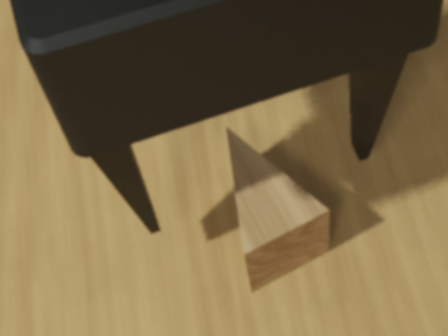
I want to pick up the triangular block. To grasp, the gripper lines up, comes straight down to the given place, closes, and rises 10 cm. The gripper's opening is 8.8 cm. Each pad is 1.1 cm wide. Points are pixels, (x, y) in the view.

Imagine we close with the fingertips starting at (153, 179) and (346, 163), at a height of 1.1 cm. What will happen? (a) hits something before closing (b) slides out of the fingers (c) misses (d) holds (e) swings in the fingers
d
